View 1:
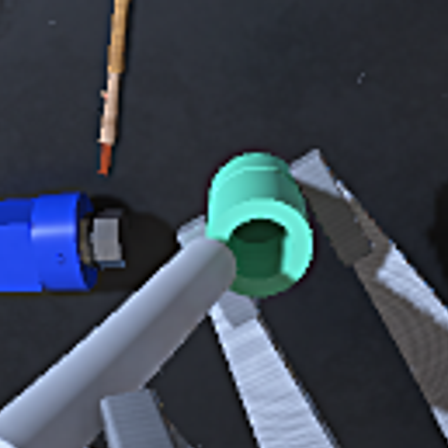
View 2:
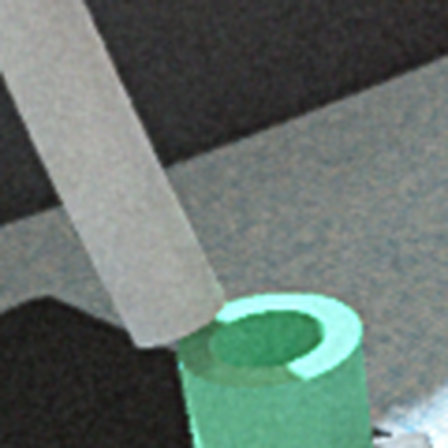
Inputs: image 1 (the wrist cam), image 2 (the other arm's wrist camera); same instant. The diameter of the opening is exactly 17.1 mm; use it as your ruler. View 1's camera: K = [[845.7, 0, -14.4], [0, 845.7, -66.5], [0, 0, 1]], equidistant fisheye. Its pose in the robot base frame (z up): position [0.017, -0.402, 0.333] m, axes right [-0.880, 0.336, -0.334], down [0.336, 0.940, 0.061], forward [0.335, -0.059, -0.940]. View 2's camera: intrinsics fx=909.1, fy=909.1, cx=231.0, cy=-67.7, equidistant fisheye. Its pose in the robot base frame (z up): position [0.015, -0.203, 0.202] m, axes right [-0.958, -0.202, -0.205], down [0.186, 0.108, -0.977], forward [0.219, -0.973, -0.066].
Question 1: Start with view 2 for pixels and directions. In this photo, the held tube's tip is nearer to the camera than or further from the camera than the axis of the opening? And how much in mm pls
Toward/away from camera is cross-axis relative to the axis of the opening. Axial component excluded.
4.5 mm further
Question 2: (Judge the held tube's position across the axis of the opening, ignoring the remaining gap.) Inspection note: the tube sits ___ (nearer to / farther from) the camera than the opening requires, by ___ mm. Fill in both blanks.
Farther from, 4.5 mm
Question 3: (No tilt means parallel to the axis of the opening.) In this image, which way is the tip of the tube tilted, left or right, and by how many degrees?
Right, 16.3 degrees
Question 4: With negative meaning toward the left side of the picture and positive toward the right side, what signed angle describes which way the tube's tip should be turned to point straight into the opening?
-16.3°
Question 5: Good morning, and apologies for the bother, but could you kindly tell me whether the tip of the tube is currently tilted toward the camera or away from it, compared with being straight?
Toward
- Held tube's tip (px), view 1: (208,265)
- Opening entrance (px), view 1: (259,249)
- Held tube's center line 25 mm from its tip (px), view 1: (167,309)
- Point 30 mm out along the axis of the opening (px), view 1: (262,303)
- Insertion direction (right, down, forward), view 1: [0.28, -0.04, 0.96]
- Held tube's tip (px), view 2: (181,321)
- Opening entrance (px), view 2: (268,337)
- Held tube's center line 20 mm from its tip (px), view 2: (121,204)
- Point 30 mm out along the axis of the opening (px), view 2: (239,148)
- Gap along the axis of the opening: 2.7 mm
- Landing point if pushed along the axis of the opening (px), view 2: (184,336)
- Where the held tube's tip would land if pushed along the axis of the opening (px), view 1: (208,261)
